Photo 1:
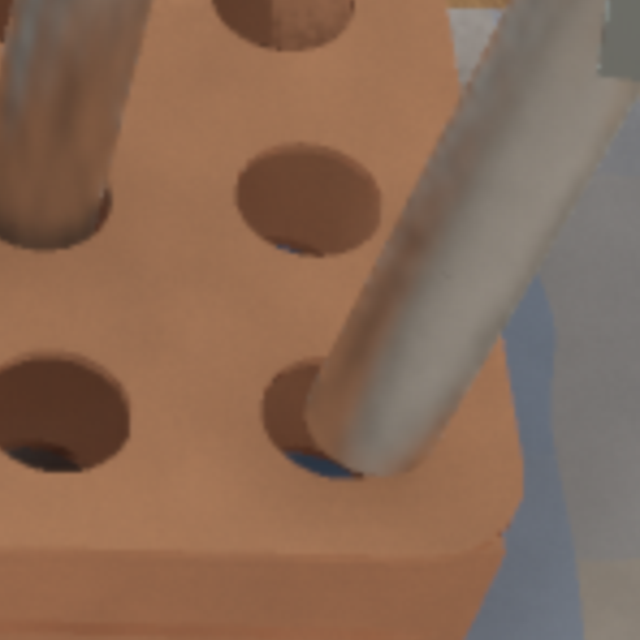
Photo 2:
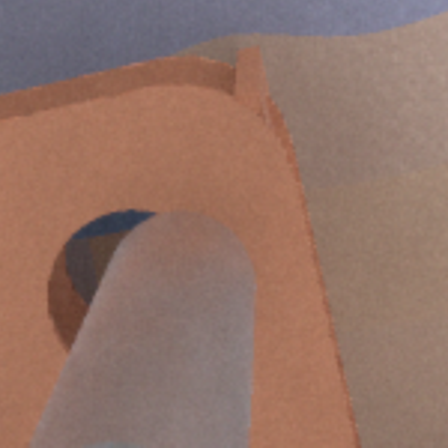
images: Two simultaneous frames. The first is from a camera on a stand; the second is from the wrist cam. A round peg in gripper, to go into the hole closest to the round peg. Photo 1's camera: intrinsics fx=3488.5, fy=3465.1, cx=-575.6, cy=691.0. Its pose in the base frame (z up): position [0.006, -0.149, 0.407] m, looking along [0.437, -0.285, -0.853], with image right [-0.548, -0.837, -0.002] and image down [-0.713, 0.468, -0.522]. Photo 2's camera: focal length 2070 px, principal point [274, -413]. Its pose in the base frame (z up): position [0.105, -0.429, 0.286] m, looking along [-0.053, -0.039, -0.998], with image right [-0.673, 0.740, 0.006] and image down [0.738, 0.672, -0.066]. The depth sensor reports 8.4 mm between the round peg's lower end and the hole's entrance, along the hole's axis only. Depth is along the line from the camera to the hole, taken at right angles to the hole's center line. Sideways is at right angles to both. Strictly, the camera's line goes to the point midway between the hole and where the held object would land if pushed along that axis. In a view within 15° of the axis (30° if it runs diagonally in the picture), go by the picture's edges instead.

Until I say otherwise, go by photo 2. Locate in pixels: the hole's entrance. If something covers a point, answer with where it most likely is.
[132, 296]

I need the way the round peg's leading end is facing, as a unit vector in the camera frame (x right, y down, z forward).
[0.00, 0.15, 0.99]

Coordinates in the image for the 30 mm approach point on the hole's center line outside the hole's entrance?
[114, 376]

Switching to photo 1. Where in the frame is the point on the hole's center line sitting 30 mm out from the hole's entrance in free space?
[392, 274]

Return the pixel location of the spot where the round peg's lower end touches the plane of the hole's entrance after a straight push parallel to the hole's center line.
[356, 458]

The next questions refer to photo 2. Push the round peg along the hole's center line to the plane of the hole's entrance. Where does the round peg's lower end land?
[183, 269]

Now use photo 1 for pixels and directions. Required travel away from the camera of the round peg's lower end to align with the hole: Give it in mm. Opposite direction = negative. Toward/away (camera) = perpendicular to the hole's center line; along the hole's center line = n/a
5

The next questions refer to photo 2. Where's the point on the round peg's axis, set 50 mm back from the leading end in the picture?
[156, 394]

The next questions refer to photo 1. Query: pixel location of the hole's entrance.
[338, 417]

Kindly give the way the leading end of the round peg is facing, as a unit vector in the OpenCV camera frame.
[-0.08, 0.51, 0.86]

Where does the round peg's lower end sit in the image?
[371, 420]

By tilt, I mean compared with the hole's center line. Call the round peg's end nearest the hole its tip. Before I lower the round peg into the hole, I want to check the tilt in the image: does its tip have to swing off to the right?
Yes

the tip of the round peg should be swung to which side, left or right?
right

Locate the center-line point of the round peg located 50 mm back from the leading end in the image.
[506, 172]

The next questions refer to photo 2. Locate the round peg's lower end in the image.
[180, 288]

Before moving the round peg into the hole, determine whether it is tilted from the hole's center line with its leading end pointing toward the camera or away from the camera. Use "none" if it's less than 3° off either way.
away
